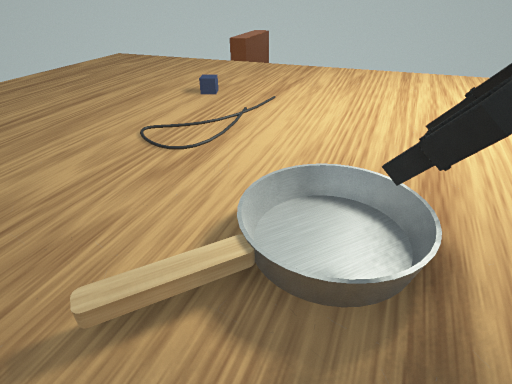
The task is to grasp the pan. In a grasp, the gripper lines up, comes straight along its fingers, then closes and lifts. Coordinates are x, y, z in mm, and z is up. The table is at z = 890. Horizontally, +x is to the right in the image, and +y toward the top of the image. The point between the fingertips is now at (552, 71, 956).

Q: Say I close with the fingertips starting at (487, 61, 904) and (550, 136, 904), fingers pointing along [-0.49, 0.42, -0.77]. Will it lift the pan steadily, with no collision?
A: No
